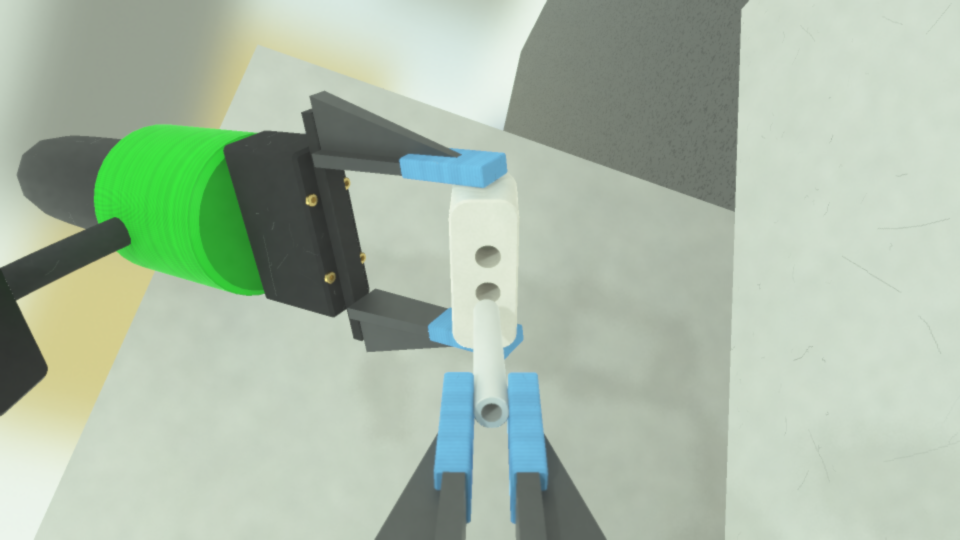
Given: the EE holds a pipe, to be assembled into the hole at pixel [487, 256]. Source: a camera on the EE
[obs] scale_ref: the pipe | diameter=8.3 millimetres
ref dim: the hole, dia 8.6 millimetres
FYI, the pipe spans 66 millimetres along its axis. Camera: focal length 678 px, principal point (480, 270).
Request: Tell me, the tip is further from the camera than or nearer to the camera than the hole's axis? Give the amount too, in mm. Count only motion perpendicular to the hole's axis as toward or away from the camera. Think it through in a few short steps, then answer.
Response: Tip at (486, 311), hole at (487, 256)
Gap along the axis ≈ 10.7 mm
Pushed straight in, it lands at (486, 293)
Its miss has a component of 36.7 px further from the camera
Scale that way ≈ 2.57 px/mm
Offset = 36.7 / 2.57 = 14.3 mm
So: Further, 14.3 mm
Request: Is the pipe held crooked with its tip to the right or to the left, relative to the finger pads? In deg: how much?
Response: Left, 1°
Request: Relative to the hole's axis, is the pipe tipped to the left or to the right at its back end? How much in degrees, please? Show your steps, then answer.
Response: Tip at (486, 311)
50 mm back along its center line: (490, 381)
If it were straight, that would be at (485, 420)
The difference has a component of 4.3 px to the right
At about 3.89 px/mm, that's 4.3 / 3.89 = 1.1 mm
Its back end leans asin(1.1 / 50) = 1° that way, so its tip points to the left
So: Right, 1°
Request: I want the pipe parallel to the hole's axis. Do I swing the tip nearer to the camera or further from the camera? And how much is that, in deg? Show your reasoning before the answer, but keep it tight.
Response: If it were straight, the pipe would be seen about 34° from end-on
It's seen about 21° from end-on
Its back end leans 34 - 21 = 13° nearer to the camera, so its tip points further from the camera
So: Nearer, 13°
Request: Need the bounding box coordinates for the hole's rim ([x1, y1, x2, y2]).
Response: [474, 245, 500, 268]
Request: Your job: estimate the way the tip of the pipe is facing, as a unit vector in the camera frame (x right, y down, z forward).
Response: [-0.01, -0.30, 0.96]
